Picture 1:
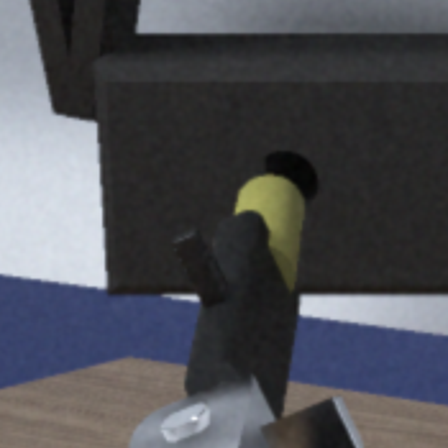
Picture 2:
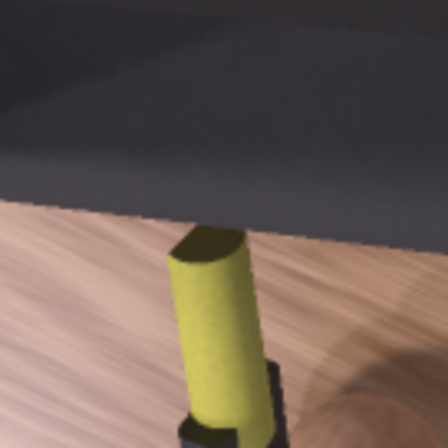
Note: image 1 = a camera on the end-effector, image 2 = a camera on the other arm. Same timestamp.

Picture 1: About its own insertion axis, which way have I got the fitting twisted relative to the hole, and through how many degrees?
Counterclockwise, through 21 degrees.
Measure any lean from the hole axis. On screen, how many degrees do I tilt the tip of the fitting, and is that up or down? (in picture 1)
3°, down
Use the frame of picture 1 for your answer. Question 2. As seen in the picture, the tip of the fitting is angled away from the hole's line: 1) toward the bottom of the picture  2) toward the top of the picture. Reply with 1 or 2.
2
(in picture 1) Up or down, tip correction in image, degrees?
Down 3°
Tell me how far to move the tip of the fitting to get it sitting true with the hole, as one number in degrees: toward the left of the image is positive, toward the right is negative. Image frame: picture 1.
-8°
